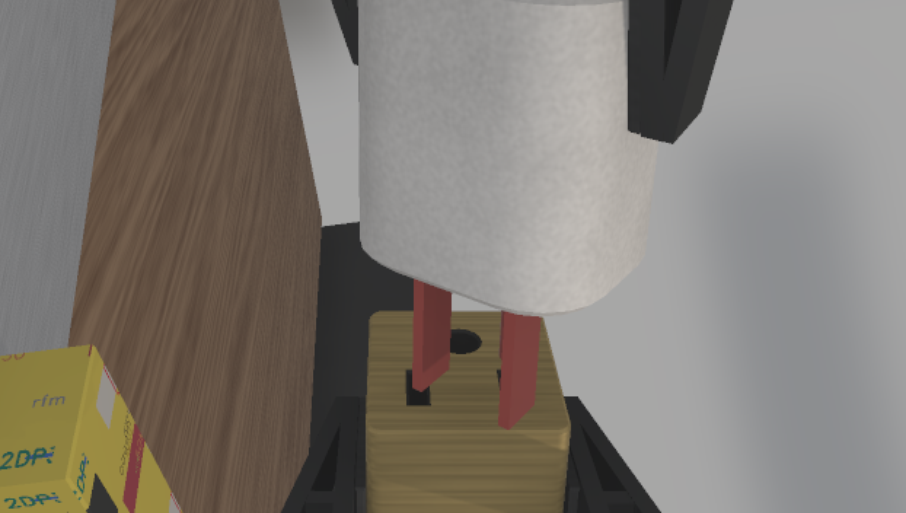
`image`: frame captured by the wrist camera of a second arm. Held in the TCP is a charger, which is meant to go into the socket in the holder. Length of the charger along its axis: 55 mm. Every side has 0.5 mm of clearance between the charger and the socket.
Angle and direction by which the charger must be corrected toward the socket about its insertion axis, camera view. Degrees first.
37° counterclockwise
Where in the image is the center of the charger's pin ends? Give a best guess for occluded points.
(493, 379)
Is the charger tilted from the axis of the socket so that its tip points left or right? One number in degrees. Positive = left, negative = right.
0
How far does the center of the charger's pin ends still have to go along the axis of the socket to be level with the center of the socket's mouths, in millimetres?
4.7 mm
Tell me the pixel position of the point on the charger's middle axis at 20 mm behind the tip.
(501, 241)
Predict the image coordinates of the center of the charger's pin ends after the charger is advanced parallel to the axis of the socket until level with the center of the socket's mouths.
(492, 408)
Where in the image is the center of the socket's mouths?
(462, 364)
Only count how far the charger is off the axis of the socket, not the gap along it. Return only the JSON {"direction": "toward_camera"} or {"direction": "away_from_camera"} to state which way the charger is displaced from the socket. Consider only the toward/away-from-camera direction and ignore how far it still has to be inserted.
{"direction": "toward_camera"}
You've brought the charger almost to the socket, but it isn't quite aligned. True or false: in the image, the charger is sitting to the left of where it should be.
False
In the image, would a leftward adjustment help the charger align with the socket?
Yes
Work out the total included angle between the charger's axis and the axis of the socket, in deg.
1
